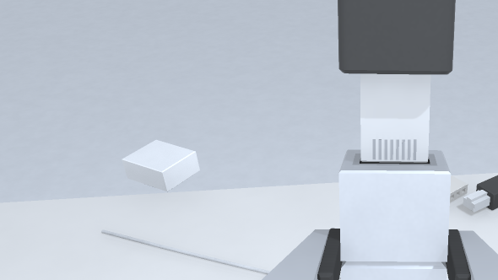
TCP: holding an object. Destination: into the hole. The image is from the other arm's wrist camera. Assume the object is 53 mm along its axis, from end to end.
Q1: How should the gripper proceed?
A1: It's lined up and straight, so slide it straight in.
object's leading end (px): (394, 158)
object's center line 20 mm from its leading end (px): (395, 39)
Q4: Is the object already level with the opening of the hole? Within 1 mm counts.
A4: yes
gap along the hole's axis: 0.2 mm
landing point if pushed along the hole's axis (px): (394, 159)
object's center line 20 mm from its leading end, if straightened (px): (395, 39)
